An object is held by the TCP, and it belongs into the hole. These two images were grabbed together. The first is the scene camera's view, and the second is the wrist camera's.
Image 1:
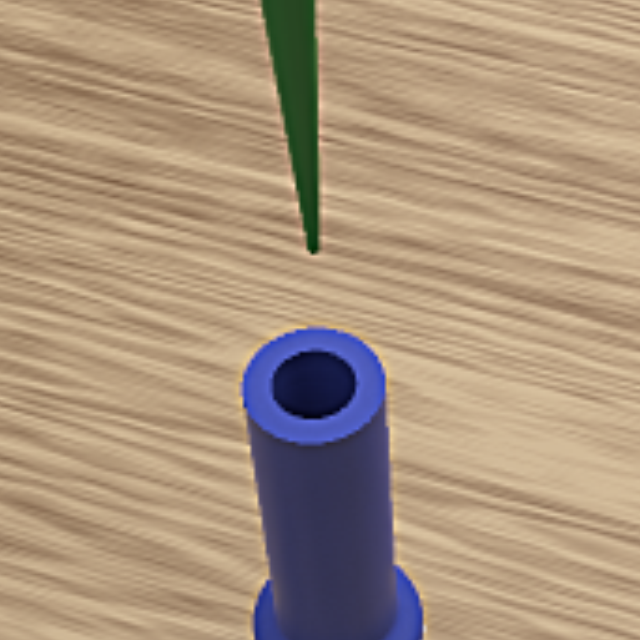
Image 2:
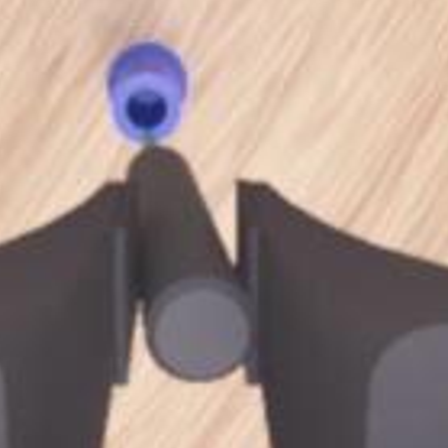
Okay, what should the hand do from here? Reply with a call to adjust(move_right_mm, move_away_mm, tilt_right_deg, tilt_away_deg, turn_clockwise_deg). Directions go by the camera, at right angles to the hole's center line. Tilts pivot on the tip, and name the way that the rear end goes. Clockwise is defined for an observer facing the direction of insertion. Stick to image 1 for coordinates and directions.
adjust(-1.4, -0.2, 0, -3, 0)
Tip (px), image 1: (314, 249)
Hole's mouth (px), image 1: (313, 384)
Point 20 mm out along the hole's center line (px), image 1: (301, 266)
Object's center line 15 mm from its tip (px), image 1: (302, 140)
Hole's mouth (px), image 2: (146, 109)
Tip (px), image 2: (146, 130)
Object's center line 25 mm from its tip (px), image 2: (152, 152)
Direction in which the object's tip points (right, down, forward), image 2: [-0.08, 0.00, 1.00]
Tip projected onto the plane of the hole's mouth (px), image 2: (146, 115)
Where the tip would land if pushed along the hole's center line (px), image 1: (326, 381)
